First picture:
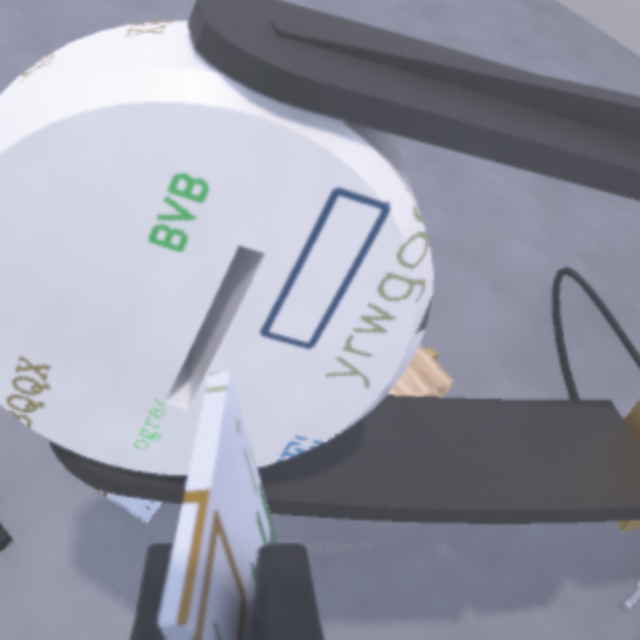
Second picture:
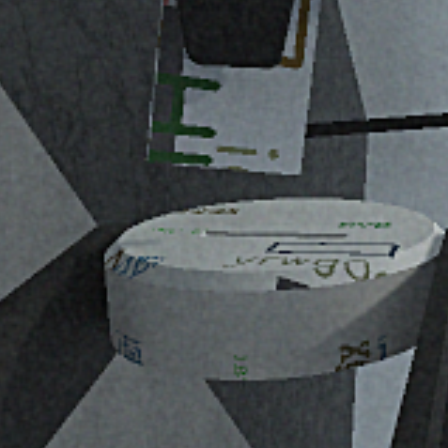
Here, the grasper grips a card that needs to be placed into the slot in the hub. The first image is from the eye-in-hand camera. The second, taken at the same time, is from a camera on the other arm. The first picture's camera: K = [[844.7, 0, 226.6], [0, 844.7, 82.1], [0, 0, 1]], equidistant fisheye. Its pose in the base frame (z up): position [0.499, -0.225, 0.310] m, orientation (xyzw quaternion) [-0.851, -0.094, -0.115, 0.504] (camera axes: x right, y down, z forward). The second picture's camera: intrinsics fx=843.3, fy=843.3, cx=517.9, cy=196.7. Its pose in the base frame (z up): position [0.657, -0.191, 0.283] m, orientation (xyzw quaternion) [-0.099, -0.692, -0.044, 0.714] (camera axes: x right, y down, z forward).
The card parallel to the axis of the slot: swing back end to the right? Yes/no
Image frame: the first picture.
Yes
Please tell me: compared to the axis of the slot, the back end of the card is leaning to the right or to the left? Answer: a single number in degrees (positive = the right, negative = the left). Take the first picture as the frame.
-4
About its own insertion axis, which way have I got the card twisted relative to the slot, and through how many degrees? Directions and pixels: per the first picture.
Counterclockwise, through 34 degrees.
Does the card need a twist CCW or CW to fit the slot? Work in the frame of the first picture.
It needs a 34° twist CW.
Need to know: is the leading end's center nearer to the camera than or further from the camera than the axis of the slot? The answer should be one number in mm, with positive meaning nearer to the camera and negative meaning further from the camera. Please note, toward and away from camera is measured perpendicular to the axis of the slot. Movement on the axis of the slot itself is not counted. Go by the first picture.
-7
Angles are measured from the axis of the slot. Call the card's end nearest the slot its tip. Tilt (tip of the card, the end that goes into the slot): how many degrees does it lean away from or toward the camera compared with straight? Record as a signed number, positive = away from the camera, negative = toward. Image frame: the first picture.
9°
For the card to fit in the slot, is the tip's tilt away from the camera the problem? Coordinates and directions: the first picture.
Yes
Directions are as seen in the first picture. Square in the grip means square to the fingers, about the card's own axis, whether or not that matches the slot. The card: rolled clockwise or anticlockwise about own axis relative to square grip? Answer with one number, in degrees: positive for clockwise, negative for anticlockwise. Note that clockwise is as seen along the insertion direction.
-13
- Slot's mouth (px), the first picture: (211, 334)
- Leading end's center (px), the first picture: (245, 461)
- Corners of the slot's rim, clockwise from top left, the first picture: (238, 245), (265, 253), (187, 409), (164, 402)
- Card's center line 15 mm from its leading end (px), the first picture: (233, 564)
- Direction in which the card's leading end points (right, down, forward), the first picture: [0.09, -0.25, 0.96]
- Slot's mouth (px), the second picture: (274, 234)
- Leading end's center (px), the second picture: (226, 168)
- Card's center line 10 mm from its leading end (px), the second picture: (232, 107)
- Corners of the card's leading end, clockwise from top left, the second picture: (145, 161), (296, 174), (300, 175), (147, 162)
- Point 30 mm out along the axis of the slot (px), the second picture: (267, 58)
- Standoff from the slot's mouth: 12 mm
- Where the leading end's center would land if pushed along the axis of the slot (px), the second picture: (230, 243)
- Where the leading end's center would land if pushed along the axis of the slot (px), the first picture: (245, 381)
